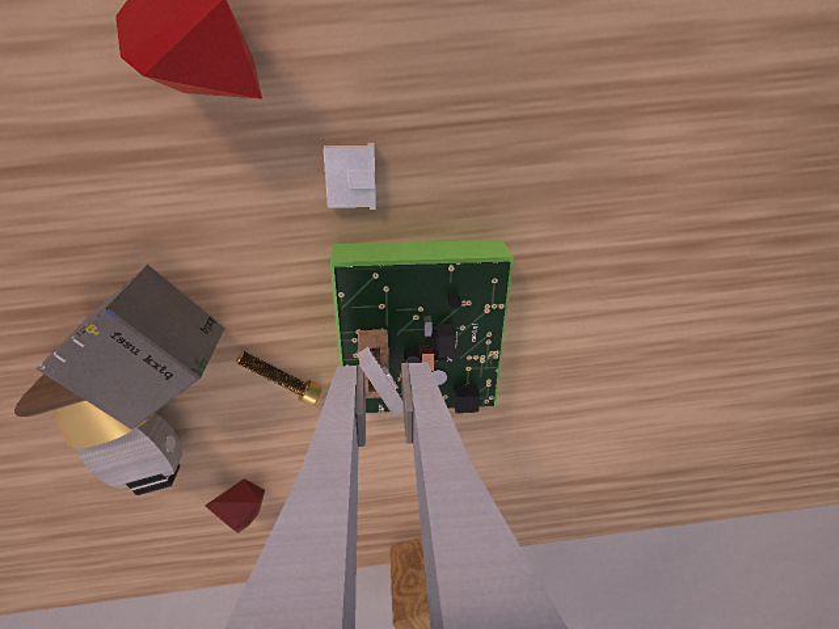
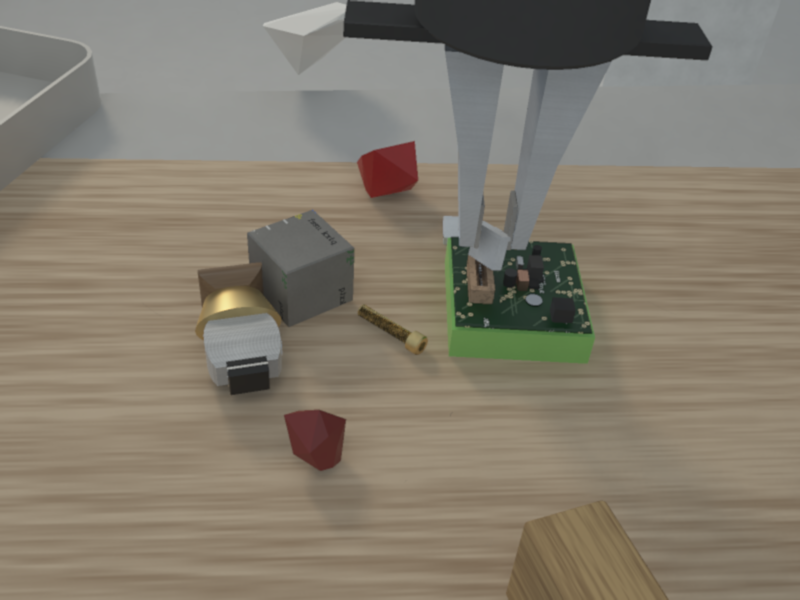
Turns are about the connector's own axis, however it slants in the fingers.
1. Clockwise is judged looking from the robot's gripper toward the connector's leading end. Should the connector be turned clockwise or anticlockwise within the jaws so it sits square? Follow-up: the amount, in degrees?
Clockwise, 30 degrees
